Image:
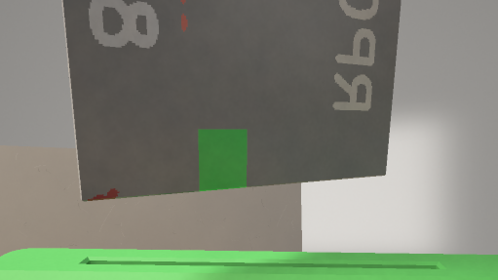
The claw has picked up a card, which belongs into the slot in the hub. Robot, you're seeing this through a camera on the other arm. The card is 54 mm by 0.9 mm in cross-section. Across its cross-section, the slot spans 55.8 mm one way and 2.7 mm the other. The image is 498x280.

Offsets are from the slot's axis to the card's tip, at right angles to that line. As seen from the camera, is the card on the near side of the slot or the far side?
far
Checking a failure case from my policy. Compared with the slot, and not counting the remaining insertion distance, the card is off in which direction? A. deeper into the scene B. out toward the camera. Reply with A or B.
A
